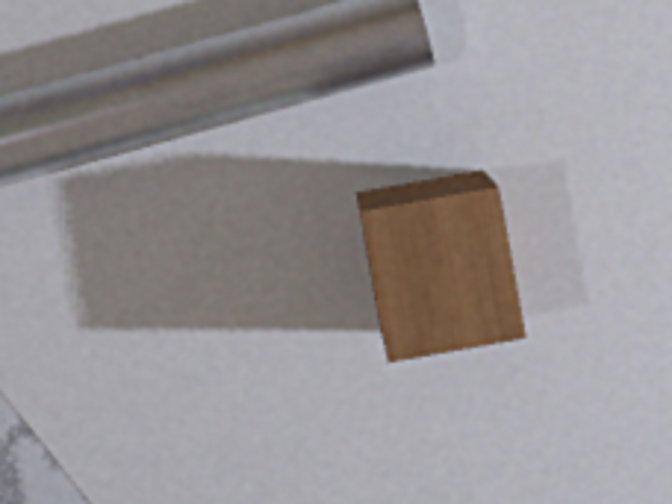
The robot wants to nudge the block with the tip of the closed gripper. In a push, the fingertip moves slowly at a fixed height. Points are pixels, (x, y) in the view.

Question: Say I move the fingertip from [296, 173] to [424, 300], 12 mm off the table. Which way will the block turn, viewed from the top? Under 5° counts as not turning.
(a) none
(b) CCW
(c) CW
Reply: b
